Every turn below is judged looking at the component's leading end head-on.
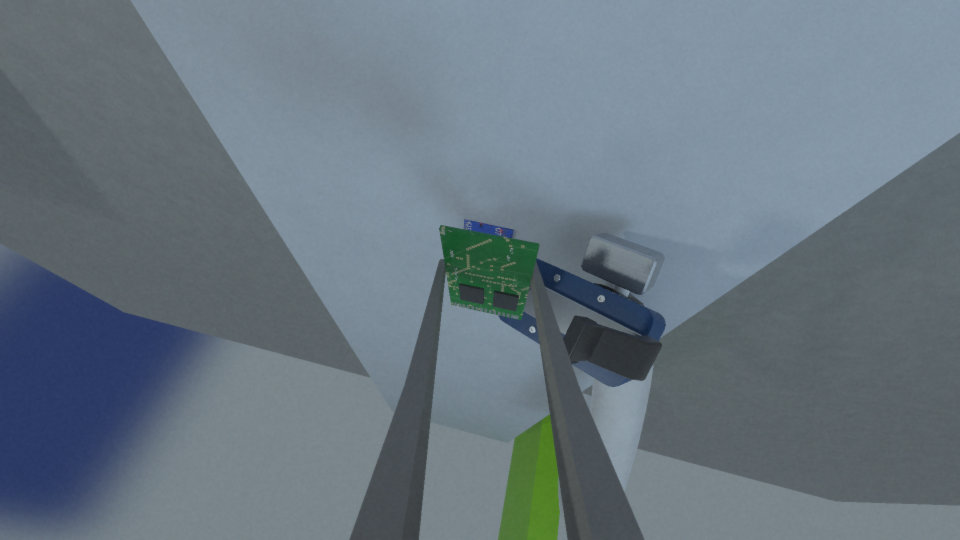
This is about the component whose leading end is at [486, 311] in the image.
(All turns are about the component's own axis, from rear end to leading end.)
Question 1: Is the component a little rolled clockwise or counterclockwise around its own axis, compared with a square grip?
counterclockwise
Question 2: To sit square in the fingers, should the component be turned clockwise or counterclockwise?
clockwise
